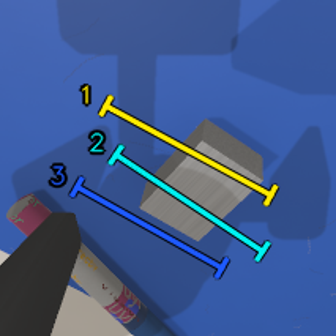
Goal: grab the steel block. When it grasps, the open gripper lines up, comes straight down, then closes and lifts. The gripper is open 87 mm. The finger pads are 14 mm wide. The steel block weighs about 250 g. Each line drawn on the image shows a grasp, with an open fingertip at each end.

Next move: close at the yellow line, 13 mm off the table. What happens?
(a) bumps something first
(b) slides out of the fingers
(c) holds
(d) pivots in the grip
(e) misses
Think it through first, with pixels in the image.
Open fingertips: [106, 105] and [270, 195]
Way in: clear.
The fingers overlap it by 6 mm from their tips.
Width at the pads: 35 mm
Once gripped, the pads press on it about 5° from head-on.
Weight: about 250 g
Center of mass: [201, 181], 15 mm horizontally from the middle of where it's gripped
The pads can hold that.
Answer: c
